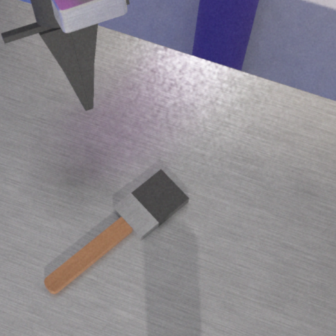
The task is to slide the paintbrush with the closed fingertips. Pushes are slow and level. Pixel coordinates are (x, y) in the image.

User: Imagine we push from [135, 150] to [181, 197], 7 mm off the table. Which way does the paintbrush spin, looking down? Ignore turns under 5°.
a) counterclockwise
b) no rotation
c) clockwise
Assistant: c
